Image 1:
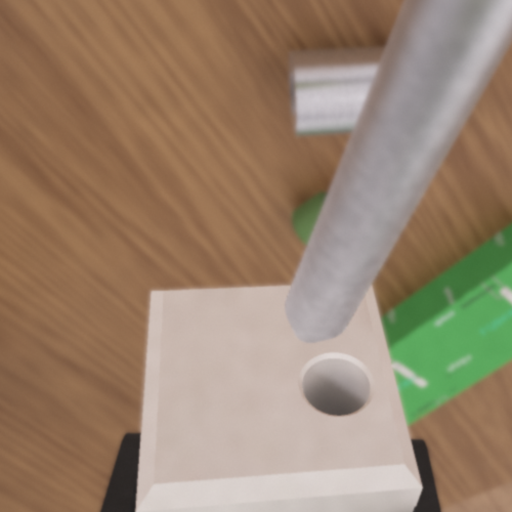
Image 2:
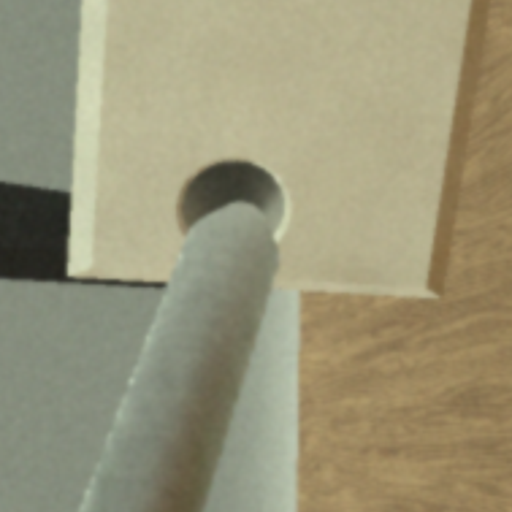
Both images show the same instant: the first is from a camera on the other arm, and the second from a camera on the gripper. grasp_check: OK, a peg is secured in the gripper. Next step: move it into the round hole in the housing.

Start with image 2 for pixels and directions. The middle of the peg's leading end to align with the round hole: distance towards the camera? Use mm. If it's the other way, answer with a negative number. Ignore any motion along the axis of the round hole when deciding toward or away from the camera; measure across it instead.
-4.4
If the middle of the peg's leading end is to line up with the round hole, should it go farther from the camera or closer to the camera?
Farther
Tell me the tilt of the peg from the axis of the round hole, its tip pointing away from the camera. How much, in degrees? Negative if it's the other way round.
-6
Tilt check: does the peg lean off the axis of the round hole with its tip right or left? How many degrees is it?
Right, 14°
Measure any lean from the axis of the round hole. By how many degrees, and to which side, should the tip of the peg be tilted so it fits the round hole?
14° to the left
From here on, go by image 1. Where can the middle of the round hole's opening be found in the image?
(336, 383)
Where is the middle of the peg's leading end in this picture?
(308, 328)
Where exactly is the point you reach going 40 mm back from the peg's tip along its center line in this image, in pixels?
(432, 73)
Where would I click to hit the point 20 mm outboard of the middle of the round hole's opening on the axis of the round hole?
(353, 276)
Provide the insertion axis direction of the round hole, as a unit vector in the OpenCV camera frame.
[-0.07, 0.73, 0.67]
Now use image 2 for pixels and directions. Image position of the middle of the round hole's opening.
(233, 210)
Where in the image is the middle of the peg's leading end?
(242, 222)
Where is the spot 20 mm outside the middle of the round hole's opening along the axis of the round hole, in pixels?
(244, 321)
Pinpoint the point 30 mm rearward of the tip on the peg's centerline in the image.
(160, 460)
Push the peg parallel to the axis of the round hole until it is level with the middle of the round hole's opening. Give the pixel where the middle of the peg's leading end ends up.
(236, 163)
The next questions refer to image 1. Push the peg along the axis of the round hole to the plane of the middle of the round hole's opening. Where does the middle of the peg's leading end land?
(302, 386)
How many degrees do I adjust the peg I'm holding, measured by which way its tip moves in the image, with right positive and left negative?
11°
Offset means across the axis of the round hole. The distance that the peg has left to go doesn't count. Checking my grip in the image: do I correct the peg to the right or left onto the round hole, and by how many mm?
Right, 4.3 mm
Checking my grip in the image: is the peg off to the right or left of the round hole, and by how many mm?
Left, 4.3 mm
